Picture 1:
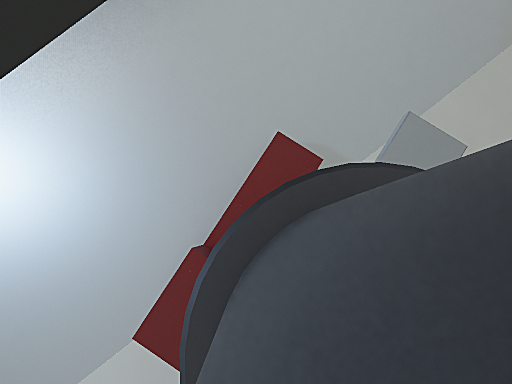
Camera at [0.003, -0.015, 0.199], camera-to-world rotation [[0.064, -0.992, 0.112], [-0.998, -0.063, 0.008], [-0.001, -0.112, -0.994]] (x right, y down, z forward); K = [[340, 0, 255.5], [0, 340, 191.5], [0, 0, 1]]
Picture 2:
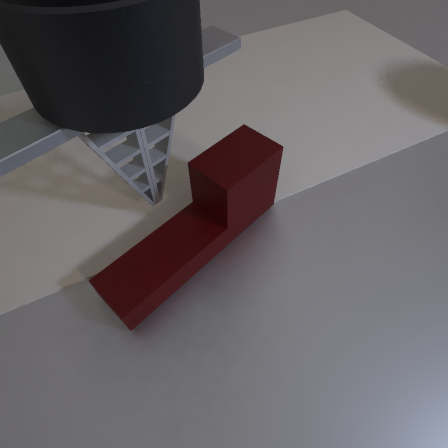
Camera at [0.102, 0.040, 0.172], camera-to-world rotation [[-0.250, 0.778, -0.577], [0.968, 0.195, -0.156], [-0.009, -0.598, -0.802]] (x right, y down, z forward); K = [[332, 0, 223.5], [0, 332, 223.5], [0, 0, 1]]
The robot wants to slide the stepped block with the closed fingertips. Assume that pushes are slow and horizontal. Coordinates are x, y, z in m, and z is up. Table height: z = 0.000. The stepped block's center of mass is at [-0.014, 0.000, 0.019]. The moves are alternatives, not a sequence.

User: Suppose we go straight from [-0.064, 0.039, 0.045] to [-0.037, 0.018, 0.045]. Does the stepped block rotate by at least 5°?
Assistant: No

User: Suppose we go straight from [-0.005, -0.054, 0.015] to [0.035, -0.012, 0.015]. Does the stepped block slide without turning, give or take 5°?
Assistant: No

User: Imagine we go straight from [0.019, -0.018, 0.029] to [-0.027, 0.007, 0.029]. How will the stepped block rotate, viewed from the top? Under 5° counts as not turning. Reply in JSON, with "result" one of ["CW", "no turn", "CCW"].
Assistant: {"result": "no turn"}

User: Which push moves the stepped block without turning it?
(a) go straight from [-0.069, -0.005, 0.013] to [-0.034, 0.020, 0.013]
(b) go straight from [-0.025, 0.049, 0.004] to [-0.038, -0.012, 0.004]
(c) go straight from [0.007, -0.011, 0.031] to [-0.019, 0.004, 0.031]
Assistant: (c)

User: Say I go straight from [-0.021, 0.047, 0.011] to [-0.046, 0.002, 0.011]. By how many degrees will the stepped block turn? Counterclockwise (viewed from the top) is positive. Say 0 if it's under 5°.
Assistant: 28

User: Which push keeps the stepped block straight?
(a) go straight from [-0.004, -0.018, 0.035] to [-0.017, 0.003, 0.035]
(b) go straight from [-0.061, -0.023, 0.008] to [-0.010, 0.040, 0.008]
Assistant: (a)
